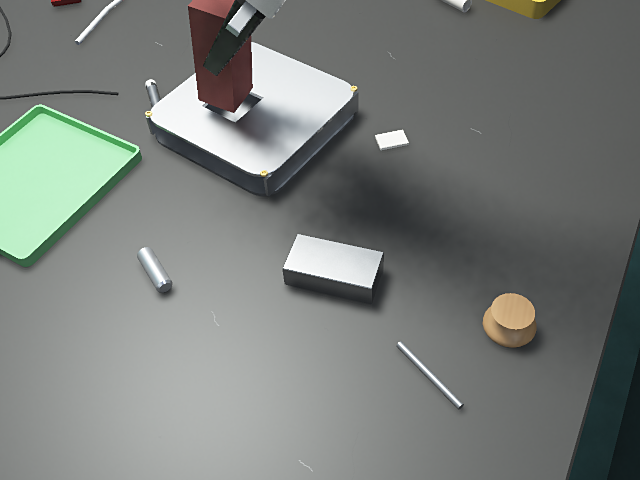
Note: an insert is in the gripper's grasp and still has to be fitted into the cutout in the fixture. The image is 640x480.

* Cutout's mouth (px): [232, 101]
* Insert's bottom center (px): [225, 94]
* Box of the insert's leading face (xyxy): [198, 75, 252, 113]
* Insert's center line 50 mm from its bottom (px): [222, 49]
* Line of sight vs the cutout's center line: 51 deg
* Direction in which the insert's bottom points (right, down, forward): [-0.05, 0.58, 0.81]
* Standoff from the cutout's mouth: 13.4 mm
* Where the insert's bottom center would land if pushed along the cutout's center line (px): [228, 105]
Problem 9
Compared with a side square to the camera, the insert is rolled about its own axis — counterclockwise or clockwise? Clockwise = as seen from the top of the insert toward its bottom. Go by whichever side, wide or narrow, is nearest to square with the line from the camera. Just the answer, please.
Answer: Clockwise
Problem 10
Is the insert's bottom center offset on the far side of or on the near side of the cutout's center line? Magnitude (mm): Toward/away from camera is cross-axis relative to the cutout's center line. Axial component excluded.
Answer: Near side, 4.5 mm
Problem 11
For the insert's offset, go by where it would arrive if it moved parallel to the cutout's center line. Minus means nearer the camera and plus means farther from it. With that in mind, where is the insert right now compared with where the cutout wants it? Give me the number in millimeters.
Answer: -4.5 mm
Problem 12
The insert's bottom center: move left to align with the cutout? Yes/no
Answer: No
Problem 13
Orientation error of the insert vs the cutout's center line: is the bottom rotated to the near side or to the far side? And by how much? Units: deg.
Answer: Far side, 5 deg
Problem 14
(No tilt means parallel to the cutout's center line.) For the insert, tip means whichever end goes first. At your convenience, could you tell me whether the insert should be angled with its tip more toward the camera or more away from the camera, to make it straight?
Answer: Toward
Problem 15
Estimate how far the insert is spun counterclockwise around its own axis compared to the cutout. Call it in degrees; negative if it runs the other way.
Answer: 13
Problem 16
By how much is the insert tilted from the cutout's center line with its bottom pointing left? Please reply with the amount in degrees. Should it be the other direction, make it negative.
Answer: 5
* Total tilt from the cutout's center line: 7 deg
